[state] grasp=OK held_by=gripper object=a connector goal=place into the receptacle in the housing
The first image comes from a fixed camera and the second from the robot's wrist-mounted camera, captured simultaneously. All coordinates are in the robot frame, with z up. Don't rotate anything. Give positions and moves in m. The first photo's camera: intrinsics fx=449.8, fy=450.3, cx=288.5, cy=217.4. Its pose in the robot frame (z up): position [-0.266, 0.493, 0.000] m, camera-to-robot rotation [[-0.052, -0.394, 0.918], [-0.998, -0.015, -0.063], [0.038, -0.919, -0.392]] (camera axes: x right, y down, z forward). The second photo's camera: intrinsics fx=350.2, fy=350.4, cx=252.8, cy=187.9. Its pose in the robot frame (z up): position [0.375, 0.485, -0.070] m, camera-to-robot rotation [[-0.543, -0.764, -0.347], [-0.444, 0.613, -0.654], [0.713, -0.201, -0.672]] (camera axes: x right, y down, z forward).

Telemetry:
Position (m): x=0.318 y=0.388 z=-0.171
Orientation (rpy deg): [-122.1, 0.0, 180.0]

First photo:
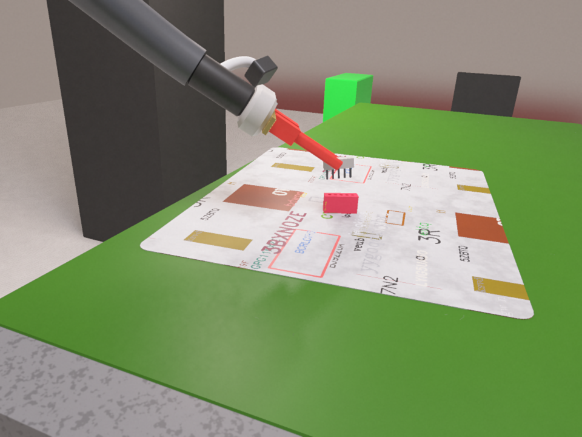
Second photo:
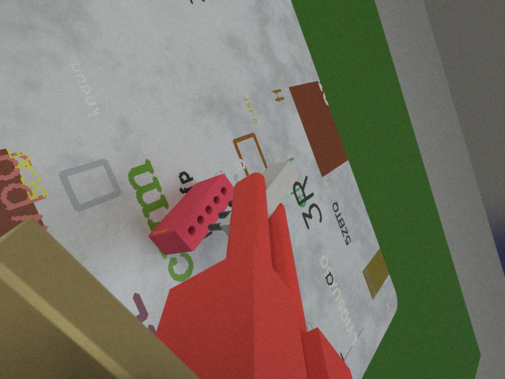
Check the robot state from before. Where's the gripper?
x=0.318 y=0.388 z=-0.171
